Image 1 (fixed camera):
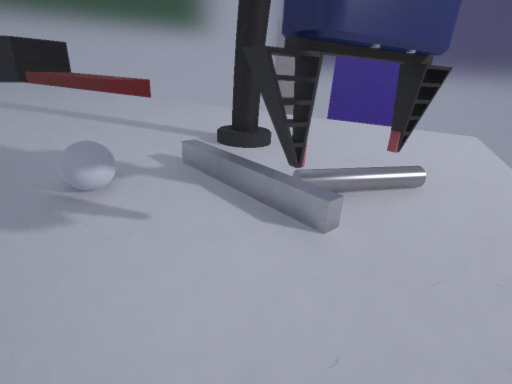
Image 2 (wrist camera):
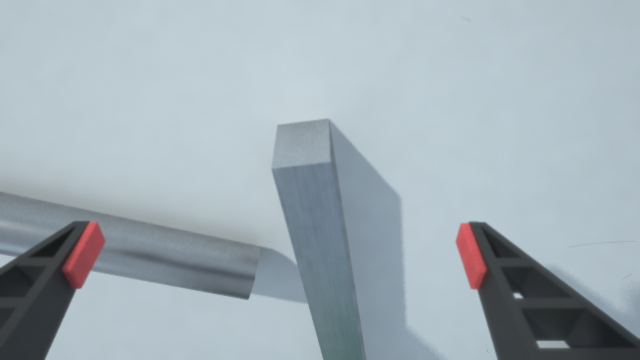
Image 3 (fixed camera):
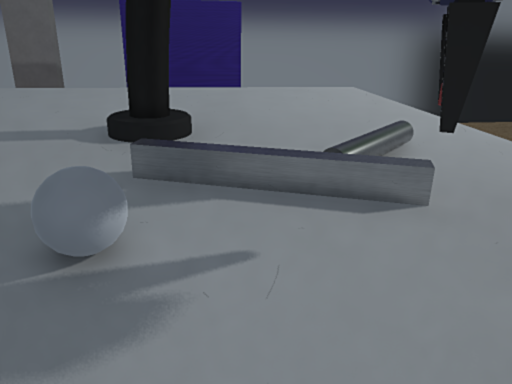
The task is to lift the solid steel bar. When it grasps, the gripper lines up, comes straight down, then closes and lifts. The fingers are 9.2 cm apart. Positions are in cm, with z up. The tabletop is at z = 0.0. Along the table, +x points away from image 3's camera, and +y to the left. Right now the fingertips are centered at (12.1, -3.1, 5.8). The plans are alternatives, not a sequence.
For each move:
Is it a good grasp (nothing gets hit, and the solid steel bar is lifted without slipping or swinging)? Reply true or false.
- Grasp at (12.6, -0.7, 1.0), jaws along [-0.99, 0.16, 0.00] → false
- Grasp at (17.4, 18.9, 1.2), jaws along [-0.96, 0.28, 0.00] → false
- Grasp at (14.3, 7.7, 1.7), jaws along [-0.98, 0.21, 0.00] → true
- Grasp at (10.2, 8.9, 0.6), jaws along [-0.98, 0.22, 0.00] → false
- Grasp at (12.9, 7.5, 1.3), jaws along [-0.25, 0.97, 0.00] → false
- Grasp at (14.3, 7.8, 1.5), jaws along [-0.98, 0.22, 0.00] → true
